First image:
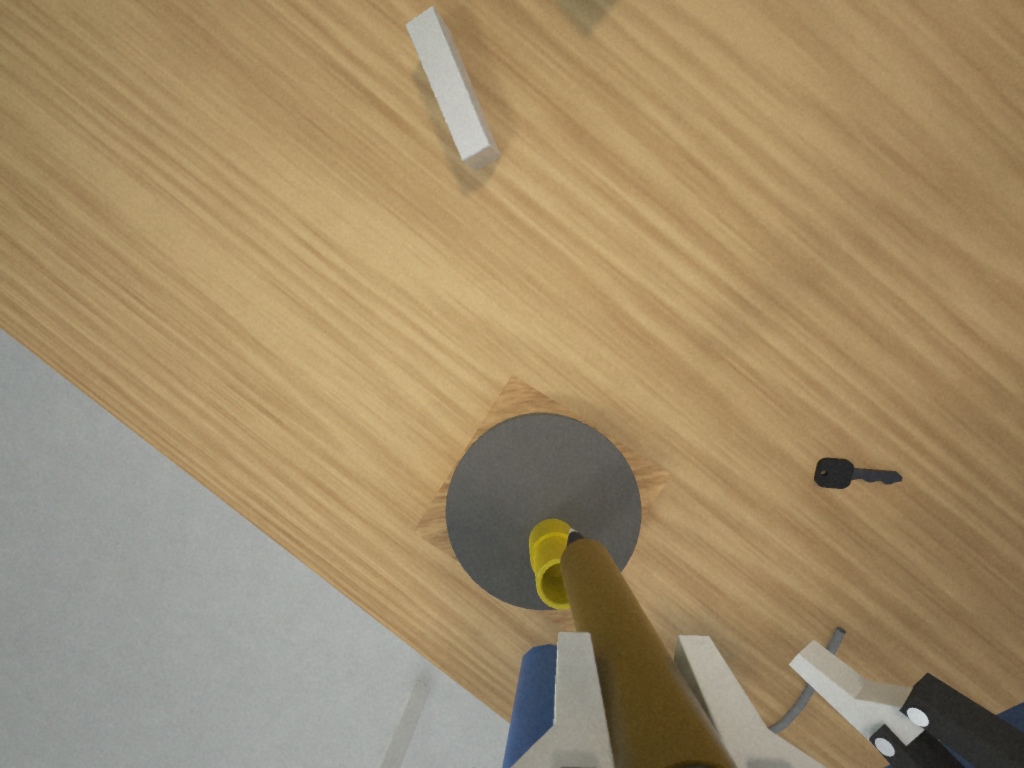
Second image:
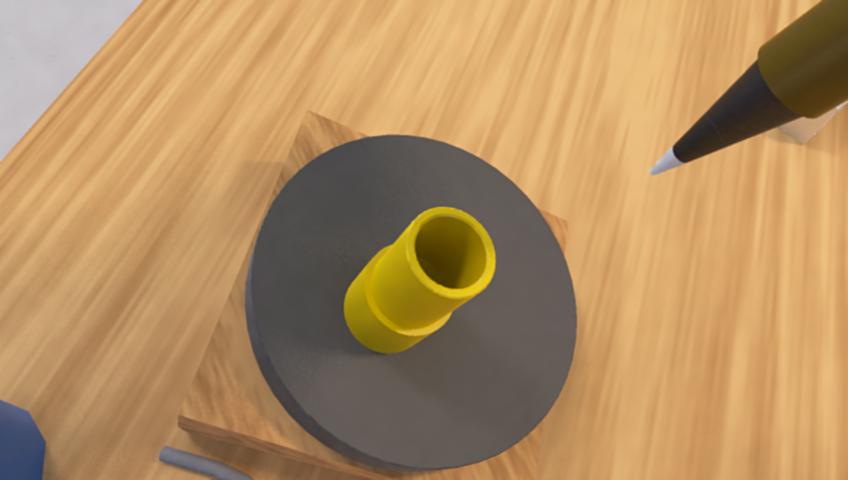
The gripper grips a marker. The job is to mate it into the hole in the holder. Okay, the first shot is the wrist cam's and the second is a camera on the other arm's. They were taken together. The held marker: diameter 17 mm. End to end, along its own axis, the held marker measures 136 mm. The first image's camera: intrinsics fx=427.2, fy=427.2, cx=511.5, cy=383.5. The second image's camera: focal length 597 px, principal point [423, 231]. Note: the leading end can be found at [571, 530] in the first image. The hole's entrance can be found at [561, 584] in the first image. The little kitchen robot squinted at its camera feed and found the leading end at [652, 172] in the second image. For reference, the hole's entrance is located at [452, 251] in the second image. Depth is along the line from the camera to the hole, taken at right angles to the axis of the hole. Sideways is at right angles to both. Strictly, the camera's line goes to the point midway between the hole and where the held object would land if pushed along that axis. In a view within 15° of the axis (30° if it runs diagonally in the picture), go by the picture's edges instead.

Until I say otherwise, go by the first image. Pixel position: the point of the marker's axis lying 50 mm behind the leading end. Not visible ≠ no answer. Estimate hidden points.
[593, 582]
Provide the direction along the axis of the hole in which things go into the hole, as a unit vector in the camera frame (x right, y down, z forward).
[0.01, 0.00, 1.00]
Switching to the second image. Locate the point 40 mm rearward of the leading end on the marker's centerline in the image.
[808, 68]
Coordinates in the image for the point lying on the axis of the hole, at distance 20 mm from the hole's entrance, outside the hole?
[487, 220]
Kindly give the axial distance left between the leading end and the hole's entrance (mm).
35.2 mm
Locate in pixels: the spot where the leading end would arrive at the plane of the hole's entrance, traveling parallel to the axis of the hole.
[568, 229]
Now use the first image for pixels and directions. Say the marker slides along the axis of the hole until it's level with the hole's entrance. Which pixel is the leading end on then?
[562, 506]
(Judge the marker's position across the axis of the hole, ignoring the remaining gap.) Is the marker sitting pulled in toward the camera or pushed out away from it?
Pulled in toward the camera, 37.1 mm.
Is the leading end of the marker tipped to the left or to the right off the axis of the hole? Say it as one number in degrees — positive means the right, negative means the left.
-1
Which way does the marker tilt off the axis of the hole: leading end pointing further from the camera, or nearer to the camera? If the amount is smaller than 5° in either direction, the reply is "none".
none
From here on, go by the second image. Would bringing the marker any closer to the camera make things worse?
No
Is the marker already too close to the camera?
No
